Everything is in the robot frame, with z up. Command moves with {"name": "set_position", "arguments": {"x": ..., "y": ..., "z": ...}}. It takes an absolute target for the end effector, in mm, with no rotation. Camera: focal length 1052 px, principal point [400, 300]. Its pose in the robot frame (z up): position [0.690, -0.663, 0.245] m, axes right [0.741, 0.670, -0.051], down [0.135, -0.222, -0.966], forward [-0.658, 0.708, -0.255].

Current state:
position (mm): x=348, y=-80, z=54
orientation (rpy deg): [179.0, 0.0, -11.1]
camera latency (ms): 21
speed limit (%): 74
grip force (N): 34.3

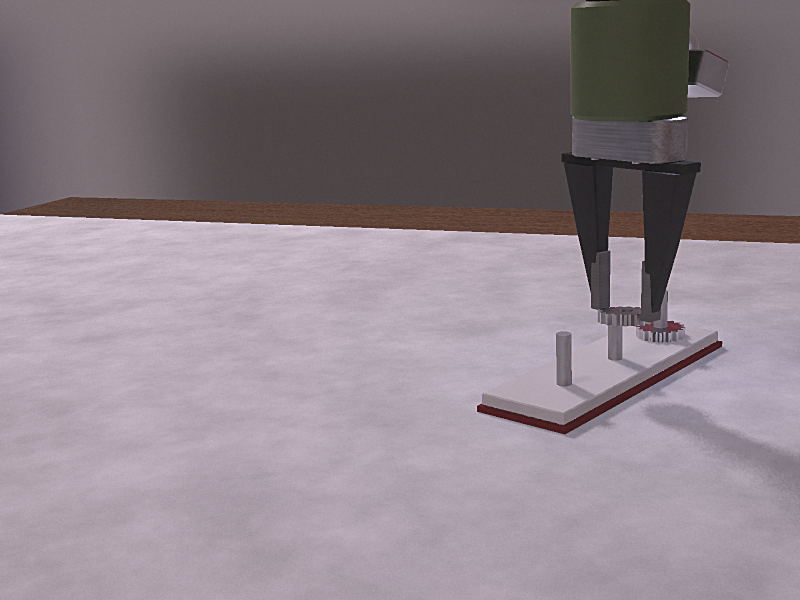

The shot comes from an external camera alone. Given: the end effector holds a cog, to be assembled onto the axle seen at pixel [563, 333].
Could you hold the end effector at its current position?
{"name": "set_position", "arguments": {"x": 348, "y": -80, "z": 54}}
